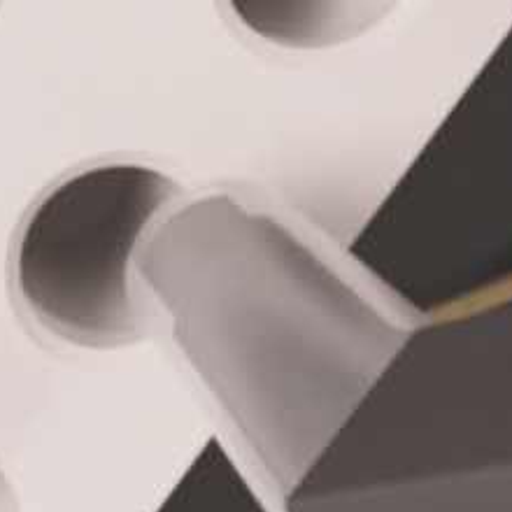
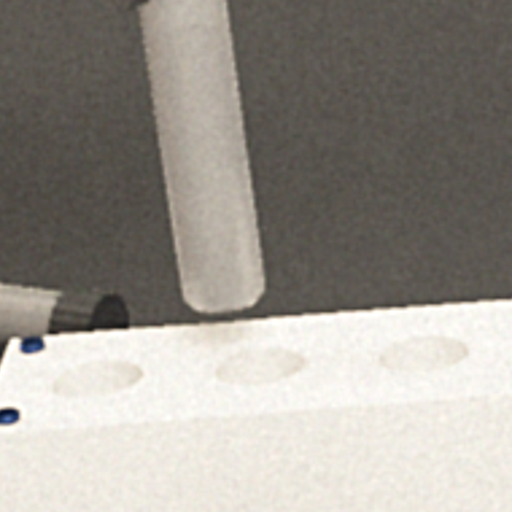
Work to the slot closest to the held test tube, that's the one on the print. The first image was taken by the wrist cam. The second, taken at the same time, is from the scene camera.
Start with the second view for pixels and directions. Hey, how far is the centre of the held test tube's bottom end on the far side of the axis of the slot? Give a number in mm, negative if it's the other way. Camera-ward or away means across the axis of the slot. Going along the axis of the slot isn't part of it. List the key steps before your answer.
The second view: tip at (225,296), slot at (259,360)
The first view: tip at (214,266), slot at (116,263)
Let g be the gap along the axis, d the offset away from the second view's camera, and s the offset to the right in the second view
s ≈ -5.4 mm
In the second view it looks 14.4 mm out along the axis: 0.9 g + 0.44 d = 14.4
In the first view it looks 5.7 mm out along the axis: 0.32 g + 0.81 d + 0.48 s = 5.7
Solving: g = 13.6 mm, d = 4.9 mm
So: 4.9
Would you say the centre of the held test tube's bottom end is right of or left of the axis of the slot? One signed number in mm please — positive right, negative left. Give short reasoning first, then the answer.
Tip at (225,296), slot at (259,360)
Gap along the axis ≈ 13.7 mm
Pushed straight in, it lands at (233,354)
Its miss has a component of 25.4 px left
Scale that way ≈ 4.71 px/mm
Offset = 25.4 / 4.71 = 5.4 mm
So: -5.4
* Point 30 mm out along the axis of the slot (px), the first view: (179,352)
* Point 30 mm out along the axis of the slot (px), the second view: (241,231)
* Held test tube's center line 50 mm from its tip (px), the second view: (192,73)
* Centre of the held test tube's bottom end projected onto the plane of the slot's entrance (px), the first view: (182,231)
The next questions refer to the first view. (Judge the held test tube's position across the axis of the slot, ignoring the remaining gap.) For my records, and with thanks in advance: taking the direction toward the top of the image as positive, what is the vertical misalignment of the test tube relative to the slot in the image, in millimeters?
+3.4 mm
